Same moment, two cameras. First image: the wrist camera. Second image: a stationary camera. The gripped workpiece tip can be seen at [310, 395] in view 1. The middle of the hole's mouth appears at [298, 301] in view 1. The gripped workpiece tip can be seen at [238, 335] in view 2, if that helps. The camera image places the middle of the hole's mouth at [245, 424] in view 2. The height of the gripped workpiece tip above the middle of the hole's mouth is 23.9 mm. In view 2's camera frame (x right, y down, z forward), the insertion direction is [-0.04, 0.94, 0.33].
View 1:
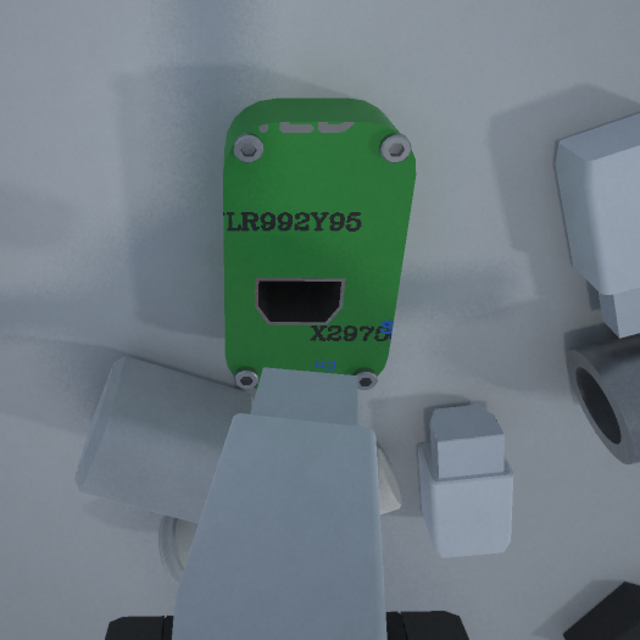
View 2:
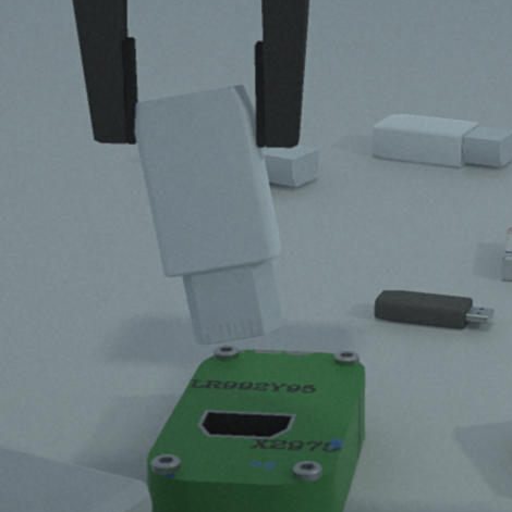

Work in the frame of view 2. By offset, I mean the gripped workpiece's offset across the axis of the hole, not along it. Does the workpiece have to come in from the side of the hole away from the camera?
No
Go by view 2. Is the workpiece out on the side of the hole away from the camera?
No
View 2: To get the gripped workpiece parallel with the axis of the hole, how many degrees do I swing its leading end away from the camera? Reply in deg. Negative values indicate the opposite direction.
13
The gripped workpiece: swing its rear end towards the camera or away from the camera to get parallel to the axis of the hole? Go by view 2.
towards
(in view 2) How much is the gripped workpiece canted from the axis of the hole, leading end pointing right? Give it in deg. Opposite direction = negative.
10
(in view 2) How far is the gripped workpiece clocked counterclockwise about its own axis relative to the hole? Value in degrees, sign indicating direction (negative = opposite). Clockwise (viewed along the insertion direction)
4
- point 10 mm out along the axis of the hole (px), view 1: [303, 330]
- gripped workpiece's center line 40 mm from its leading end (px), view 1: [286, 586]
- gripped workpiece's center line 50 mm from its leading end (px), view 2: [194, 112]
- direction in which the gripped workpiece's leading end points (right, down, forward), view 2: [0.17, 0.98, 0.14]
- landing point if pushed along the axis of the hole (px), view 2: [240, 433]
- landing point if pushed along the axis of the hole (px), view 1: [297, 317]
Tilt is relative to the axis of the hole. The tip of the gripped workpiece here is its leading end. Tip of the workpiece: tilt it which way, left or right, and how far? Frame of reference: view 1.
10° to the left
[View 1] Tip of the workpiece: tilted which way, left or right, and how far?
10° to the right
